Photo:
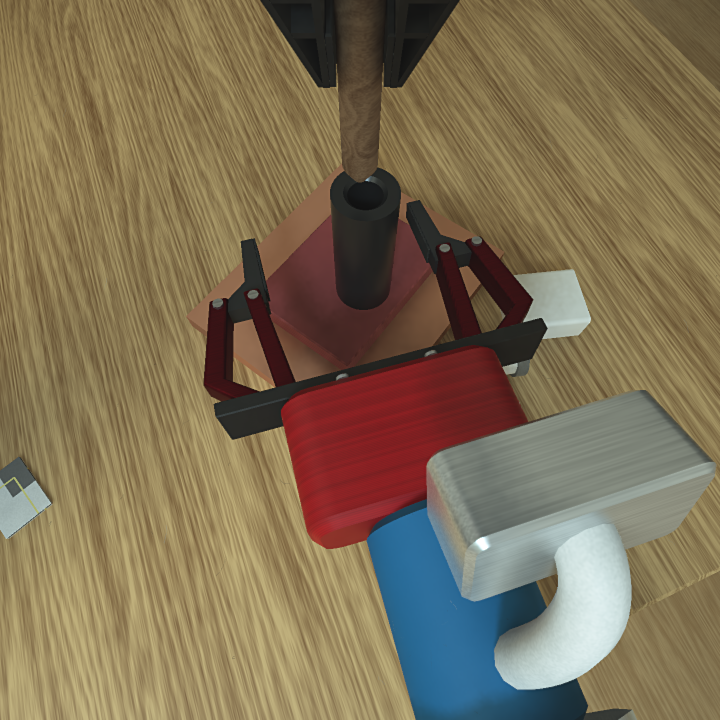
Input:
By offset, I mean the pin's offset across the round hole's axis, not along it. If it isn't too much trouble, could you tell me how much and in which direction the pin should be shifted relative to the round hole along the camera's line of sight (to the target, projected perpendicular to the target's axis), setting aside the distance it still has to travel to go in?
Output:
3 mm away from the camera
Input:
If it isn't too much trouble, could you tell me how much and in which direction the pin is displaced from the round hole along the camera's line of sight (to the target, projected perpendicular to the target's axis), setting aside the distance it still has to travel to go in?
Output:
3 mm toward the camera
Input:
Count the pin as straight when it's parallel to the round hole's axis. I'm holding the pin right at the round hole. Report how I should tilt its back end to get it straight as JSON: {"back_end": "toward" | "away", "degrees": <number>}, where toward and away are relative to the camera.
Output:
{"back_end": "away", "degrees": 7.8}
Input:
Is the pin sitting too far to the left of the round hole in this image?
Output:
Yes
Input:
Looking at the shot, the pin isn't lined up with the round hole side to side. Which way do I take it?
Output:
Right
